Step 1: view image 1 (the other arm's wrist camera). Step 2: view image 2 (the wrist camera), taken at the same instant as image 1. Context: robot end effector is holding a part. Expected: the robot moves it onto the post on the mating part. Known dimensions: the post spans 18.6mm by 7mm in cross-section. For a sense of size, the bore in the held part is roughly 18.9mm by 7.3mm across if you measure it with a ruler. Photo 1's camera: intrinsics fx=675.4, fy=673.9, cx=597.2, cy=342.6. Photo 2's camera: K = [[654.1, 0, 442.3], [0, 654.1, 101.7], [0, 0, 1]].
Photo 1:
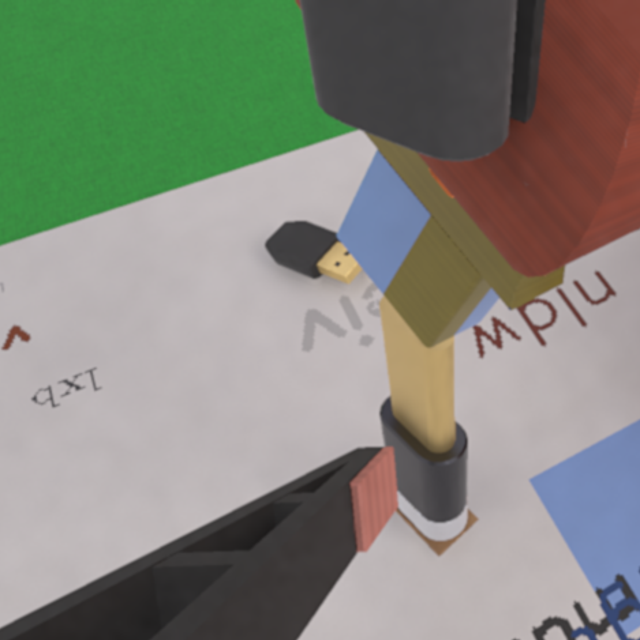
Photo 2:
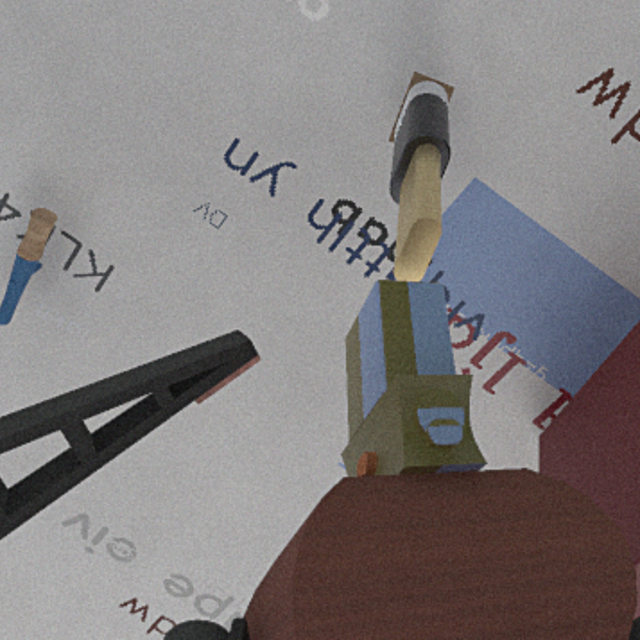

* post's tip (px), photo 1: [416, 320]
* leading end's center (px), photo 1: [410, 279]
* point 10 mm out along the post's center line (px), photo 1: [413, 283]
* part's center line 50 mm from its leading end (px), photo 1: [559, 46]
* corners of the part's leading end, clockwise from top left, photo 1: [333, 234], [396, 215], [482, 321], [426, 350]
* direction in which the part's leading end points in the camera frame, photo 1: [-0.55, 0.52, 0.65]
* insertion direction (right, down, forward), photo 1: [-0.15, 0.65, 0.74]
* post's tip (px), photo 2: [417, 251]
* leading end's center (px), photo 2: [392, 311]
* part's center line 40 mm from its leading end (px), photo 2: [412, 544]
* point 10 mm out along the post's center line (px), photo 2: [416, 279]
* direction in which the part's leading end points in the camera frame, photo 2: [-0.13, -0.72, 0.68]
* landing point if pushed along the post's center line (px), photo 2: [395, 262]
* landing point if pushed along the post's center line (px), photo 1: [415, 342]

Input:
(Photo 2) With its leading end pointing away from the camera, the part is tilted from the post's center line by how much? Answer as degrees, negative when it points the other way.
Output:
-23

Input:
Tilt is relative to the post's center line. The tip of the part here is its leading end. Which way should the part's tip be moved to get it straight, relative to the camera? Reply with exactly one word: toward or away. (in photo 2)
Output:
away

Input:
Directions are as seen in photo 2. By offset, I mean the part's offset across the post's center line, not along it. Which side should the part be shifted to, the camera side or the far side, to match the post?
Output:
The camera side, 3.1 mm.

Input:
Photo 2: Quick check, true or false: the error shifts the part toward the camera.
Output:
False

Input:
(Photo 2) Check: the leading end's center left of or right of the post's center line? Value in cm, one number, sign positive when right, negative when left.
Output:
-0.48

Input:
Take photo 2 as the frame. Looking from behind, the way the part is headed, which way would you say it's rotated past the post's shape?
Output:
Counterclockwise.

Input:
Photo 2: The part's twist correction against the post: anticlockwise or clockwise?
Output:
The twist correction is clockwise.

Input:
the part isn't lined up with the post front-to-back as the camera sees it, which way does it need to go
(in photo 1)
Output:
back, away from the camera

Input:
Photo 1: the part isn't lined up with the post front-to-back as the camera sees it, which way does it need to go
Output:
back, away from the camera
